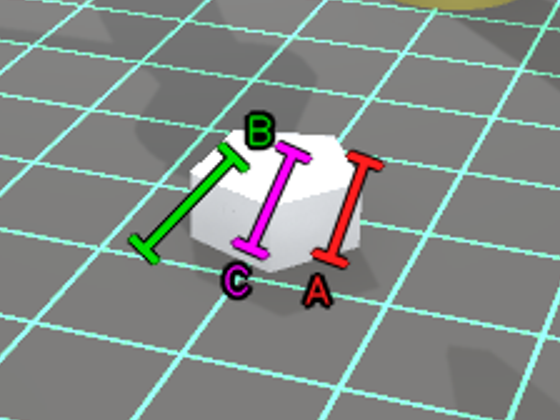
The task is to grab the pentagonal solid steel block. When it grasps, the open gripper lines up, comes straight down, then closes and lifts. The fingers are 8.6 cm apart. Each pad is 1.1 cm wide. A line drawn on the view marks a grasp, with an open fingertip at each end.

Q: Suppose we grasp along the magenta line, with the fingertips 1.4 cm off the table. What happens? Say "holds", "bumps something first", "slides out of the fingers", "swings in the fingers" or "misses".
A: holds
